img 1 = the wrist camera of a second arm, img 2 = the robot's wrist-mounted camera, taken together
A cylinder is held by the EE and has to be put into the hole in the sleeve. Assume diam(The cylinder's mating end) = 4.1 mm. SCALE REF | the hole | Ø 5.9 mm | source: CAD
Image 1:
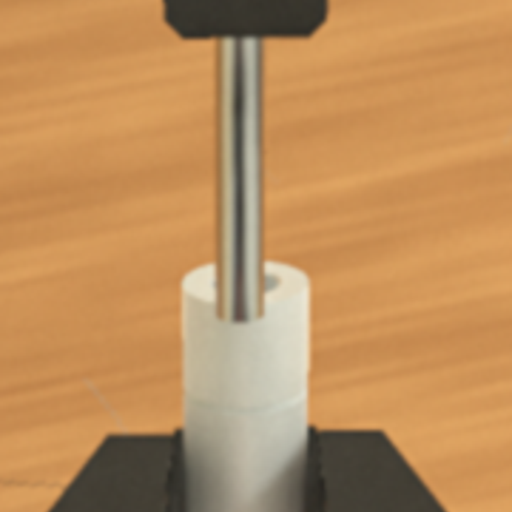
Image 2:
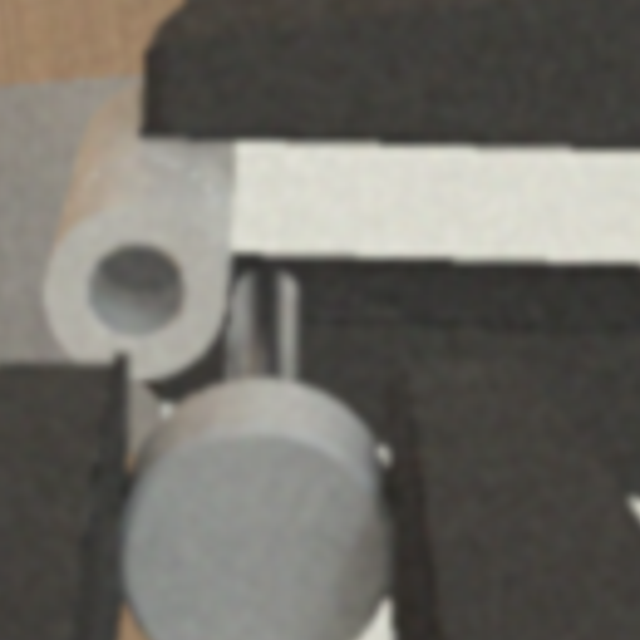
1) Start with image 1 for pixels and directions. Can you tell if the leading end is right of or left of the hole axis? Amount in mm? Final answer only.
Left, 0.5 mm

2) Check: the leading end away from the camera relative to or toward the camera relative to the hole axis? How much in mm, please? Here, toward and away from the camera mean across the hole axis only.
Toward, 7.9 mm

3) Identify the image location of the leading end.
(240, 313)

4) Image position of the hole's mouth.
(245, 281)

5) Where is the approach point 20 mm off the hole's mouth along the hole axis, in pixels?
(245, 61)

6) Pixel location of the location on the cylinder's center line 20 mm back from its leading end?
(239, 81)

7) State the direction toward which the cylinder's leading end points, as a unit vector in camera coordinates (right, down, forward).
[-0.02, 0.98, 0.21]

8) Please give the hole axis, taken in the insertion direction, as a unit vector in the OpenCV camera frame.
[-0.02, 0.98, 0.21]

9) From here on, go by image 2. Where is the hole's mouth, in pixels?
(136, 292)

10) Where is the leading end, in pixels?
(265, 300)

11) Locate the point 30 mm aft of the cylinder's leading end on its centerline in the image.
(258, 494)

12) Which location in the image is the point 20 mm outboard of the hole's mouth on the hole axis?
(115, 413)

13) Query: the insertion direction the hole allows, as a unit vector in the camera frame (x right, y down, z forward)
[-0.08, -0.12, 0.99]

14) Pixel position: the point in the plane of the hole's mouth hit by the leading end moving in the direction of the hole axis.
(265, 299)

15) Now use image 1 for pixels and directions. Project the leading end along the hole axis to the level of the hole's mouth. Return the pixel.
(240, 315)

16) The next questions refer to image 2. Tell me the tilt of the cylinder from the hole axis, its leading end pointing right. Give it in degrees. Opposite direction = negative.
0
